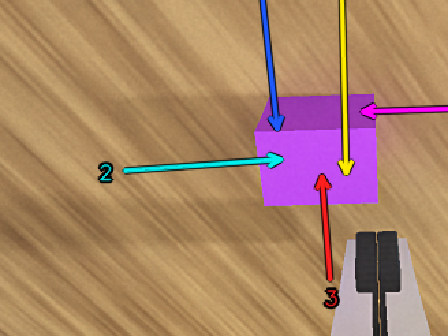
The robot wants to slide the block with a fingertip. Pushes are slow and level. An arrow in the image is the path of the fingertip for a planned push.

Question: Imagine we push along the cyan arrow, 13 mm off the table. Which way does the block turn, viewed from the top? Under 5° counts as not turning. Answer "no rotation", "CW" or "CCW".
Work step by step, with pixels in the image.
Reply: The push goes from [125, 170] to [280, 159].
In the image, it goes mostly right.
The center of mass is at [321, 147]. Projected to the push's height, it's at [320, 156].
The push's line passes through the center of mass.
Pushing right, through the center of mass, slides it with almost no turn.
Answer: no rotation
